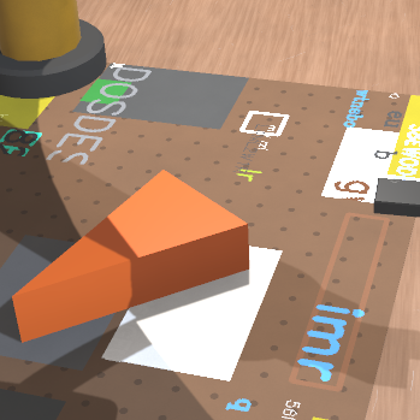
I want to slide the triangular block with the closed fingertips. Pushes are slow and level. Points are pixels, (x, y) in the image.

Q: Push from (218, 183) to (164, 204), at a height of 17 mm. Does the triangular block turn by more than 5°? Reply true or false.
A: true

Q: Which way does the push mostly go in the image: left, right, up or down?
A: left
